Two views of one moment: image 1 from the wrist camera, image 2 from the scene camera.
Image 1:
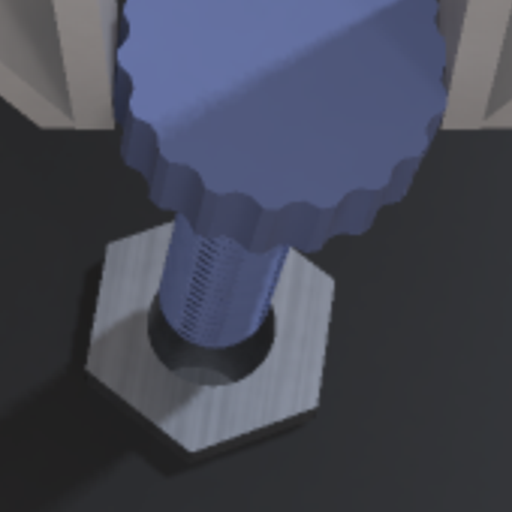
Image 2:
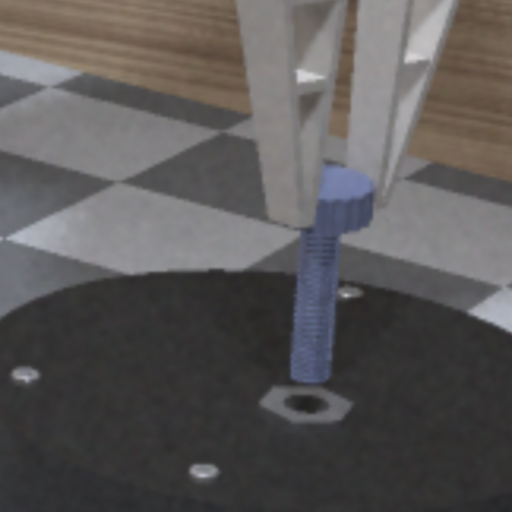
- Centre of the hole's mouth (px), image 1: (211, 324)
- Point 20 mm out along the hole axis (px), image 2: (319, 277)
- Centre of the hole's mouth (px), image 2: (306, 403)
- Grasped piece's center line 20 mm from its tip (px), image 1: (257, 149)
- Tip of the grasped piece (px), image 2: (309, 376)
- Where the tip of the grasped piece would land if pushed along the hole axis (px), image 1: (208, 324)
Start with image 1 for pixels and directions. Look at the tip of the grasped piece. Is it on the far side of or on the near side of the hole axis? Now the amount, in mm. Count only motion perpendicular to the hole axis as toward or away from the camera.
0.0 mm
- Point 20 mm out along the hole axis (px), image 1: (235, 185)
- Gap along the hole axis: 4.4 mm
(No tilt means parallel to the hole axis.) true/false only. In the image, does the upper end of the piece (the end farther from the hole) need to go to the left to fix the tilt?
true
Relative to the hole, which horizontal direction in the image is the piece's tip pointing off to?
Left
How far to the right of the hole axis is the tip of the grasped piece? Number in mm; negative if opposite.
-0.1
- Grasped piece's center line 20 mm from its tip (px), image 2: (319, 250)
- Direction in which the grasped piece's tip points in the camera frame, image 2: [-0.07, 0.92, 0.39]
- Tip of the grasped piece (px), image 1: (213, 296)
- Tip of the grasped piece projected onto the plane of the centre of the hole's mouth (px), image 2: (306, 403)
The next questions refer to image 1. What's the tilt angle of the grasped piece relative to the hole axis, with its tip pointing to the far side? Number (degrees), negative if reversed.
0
